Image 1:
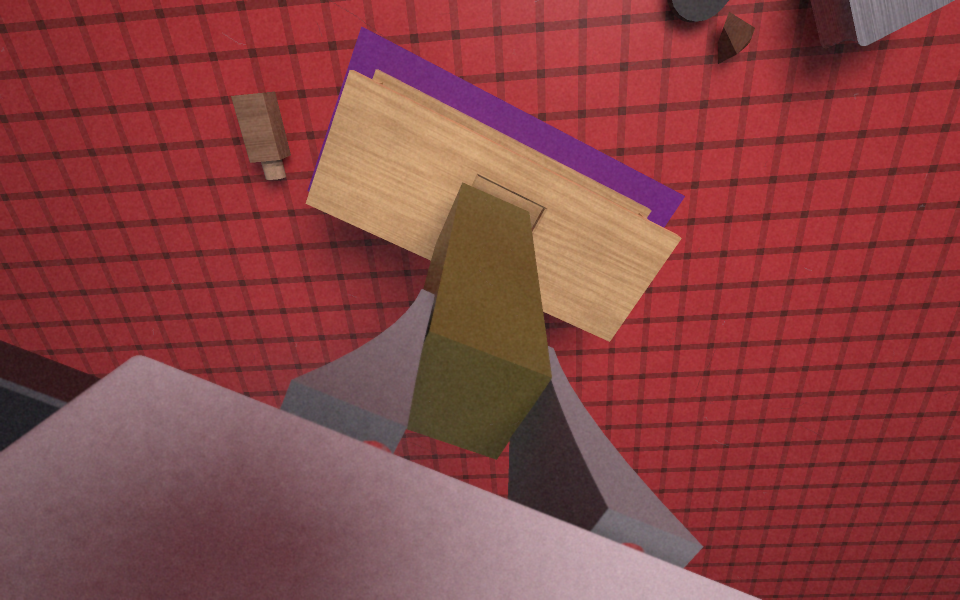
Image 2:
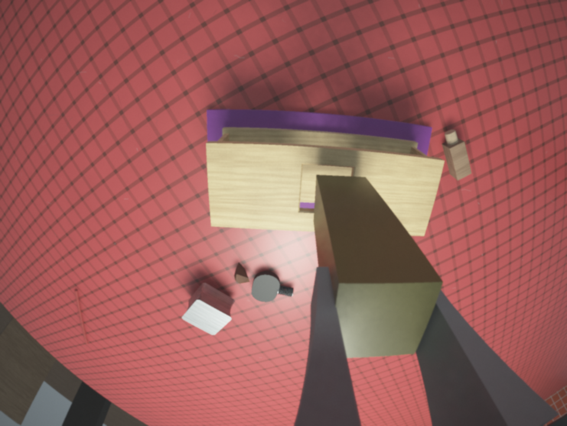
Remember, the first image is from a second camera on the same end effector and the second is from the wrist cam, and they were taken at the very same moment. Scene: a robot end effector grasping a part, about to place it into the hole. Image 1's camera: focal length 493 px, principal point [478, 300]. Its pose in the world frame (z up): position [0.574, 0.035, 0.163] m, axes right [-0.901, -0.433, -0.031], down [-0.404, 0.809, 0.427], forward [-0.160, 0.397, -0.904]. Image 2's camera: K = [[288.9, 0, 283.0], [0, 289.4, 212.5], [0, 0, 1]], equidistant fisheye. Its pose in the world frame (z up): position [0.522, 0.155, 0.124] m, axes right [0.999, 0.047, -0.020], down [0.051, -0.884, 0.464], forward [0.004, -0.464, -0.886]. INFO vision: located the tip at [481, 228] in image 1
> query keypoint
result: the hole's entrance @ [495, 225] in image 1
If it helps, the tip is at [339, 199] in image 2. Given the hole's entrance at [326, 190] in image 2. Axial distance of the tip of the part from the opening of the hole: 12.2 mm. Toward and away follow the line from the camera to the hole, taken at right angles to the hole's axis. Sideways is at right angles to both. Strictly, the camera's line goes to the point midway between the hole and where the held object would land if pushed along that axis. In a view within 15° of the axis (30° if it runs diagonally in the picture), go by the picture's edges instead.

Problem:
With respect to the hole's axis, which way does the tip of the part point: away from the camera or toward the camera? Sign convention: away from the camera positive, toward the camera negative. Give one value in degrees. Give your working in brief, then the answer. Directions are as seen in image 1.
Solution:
If it were straight, the part would be seen about 17° from end-on
It's seen about 22° from end-on
Its back end leans 22 - 17 = 5° away from the camera, so its tip points toward the camera
=> -5
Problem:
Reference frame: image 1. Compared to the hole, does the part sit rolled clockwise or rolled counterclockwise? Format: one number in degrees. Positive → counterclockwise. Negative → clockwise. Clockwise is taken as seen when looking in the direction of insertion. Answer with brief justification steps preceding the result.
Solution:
Across its tip, its midline runs from [448, 214] to [513, 242]
Matched to the hole, that would run from [448, 213] to [512, 243]
So it's rolled about 2° counterclockwise
=> 2
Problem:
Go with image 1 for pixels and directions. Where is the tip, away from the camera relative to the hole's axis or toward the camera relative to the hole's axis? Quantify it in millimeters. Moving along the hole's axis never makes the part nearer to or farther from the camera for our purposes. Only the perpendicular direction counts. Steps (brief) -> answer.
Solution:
Image 1: tip at [481, 228], hole at [495, 225]
Image 2: tip at [339, 199], hole at [326, 190]
Let g be the gap along the axis, d the offset away from image 1's camera, and s the offset to the right in image 1
s ≈ -5.5 mm
In image 1 it looks 1.0 mm out along the axis: 0.29 g + 0.96 d + 0.04 s = 1.0
In image 2 it looks 7.0 mm out along the axis: 0.41 g - 0.91 d + 0.04 s = 7.0
Solving: g = 12.2 mm, d = -2.4 mm
=> toward, 2.4 mm
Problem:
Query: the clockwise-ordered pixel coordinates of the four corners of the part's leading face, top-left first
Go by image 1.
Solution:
[462, 182], [529, 211], [498, 270], [435, 244]
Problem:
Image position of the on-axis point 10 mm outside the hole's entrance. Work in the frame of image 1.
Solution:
[495, 233]
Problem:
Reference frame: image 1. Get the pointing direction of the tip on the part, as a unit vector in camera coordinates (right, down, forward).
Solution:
[0.04, -0.51, 0.86]
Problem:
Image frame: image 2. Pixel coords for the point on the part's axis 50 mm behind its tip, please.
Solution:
[354, 241]
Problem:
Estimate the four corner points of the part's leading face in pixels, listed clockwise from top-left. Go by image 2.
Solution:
[316, 174], [365, 177], [360, 222], [313, 221]
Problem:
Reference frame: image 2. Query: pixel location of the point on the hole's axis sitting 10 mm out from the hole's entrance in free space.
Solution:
[328, 197]
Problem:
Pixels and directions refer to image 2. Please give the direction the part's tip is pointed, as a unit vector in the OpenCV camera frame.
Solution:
[0.05, -0.38, 0.92]
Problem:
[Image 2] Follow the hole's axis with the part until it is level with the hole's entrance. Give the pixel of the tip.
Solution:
[336, 190]
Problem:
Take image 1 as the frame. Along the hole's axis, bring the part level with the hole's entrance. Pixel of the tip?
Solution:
[482, 219]
